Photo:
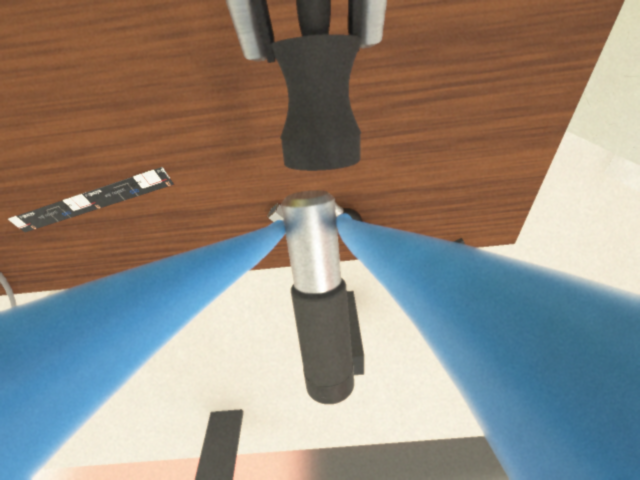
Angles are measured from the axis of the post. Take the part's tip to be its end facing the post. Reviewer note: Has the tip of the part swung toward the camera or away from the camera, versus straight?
The tip has swung 7° away from the camera.

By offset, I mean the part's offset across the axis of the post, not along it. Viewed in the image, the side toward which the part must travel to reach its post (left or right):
Left

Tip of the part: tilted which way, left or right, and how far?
2° to the left
